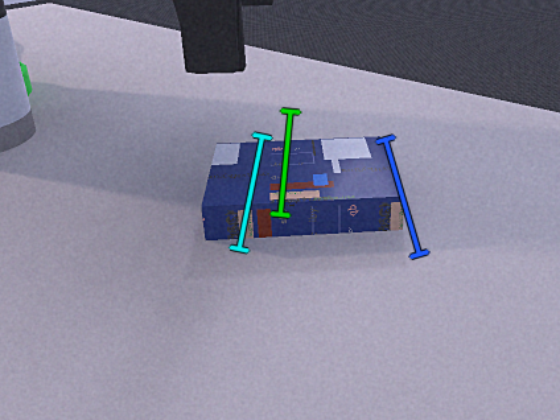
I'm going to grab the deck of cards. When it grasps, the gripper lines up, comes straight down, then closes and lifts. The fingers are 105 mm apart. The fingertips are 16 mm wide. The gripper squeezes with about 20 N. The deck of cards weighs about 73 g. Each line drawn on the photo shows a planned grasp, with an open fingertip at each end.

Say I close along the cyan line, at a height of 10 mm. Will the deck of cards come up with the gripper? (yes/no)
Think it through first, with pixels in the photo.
Open fingertips: (262, 136) and (239, 249)
Way in: clear.
The fingers overlap it by 8 mm from their tips.
Width at the pads: 61 mm
Once gripped, the pads press on it head-on.
Weight: about 73 g
Center of mass: (301, 183), 24 mm horizontally from the middle of where it's gripped
The pads can hold that.
Answer: yes
